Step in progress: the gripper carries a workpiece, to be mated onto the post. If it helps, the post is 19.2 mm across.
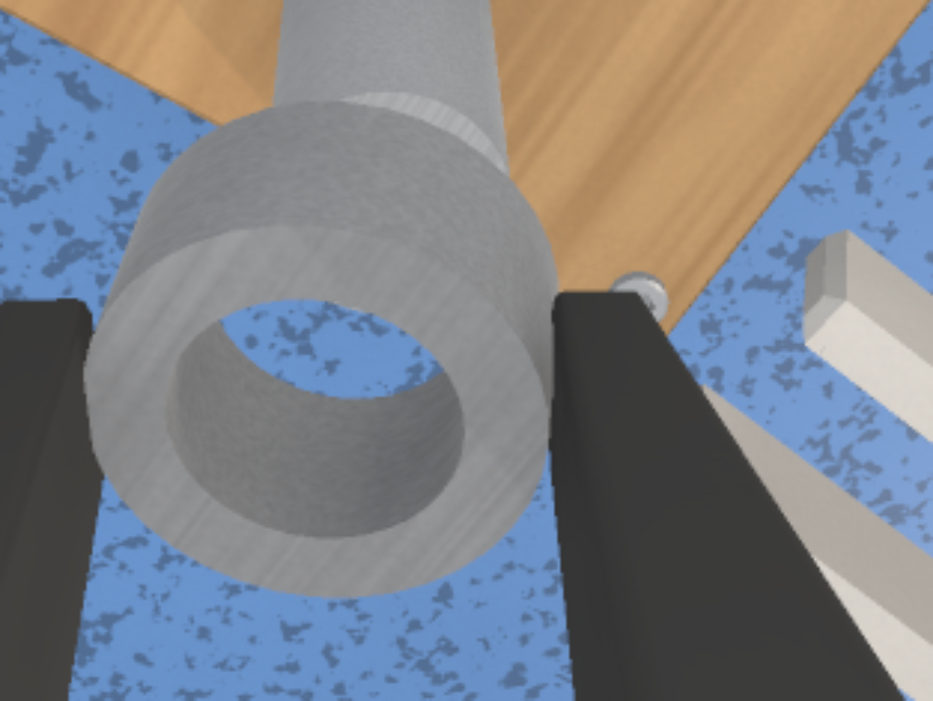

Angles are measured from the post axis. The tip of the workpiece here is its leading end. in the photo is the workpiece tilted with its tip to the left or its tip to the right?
right
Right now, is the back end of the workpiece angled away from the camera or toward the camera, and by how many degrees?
Away from the camera, 5 degrees
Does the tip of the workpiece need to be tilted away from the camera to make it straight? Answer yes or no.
yes
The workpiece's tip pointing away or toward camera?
toward
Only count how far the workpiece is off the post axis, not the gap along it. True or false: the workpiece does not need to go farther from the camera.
True
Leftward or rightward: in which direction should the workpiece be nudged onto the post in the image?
Rightward
